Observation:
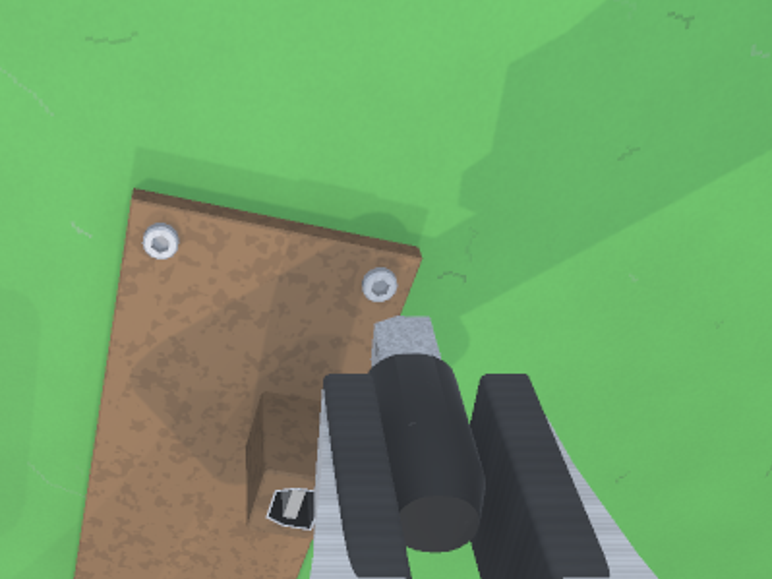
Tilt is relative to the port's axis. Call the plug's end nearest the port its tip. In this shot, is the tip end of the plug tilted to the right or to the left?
It's tilted to the right.
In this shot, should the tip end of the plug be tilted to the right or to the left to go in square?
It should be tilted to the left.
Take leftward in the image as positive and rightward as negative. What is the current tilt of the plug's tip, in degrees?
-2°
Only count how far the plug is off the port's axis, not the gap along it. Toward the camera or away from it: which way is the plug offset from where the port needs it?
Toward
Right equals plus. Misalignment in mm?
19.1 mm
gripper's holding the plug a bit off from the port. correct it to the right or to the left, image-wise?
to the left
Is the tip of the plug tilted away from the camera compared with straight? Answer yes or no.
yes
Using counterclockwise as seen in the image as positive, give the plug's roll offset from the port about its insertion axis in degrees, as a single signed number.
12
